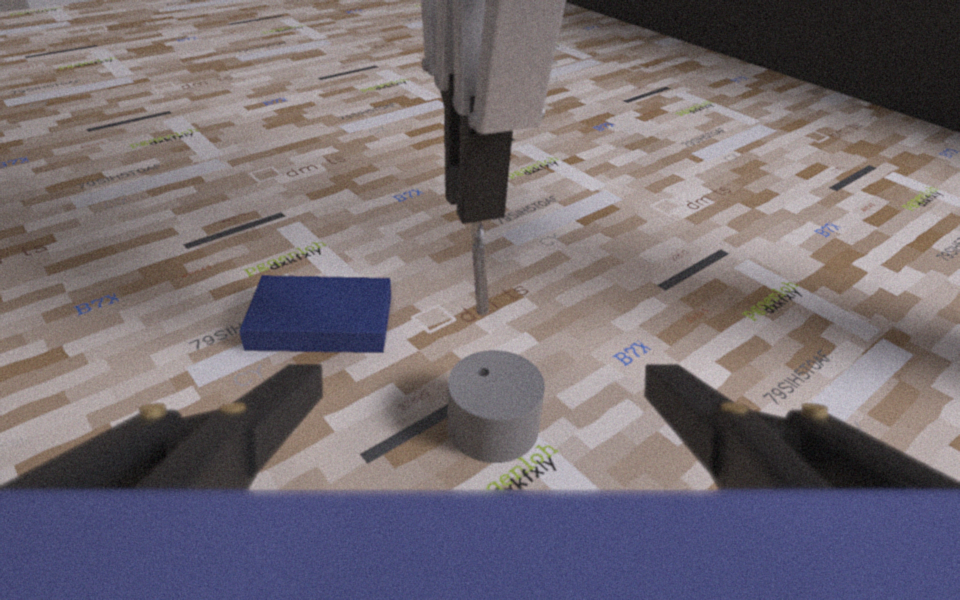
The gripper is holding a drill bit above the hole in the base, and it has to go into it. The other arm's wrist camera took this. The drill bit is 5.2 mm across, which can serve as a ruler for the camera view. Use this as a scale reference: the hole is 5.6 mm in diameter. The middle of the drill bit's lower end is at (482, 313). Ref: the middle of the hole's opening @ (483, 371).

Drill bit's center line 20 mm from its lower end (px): (480, 269)
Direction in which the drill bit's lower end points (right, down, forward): [0.06, 0.89, 0.45]
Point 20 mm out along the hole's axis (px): (485, 337)
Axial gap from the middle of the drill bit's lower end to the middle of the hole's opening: 31.0 mm
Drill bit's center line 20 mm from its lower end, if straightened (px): (485, 274)
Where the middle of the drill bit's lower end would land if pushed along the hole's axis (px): (480, 367)
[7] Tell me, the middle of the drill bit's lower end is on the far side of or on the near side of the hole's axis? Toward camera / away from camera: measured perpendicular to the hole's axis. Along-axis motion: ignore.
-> Far side
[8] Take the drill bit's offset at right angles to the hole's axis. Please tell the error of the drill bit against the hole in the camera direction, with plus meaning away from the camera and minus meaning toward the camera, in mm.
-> +2.7 mm
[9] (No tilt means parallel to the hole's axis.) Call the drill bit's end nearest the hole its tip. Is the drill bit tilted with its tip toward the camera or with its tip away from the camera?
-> It's tilted 11.4° with its tip toward the camera.
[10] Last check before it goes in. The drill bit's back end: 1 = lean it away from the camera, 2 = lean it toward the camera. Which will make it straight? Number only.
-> 2
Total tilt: 12.9°
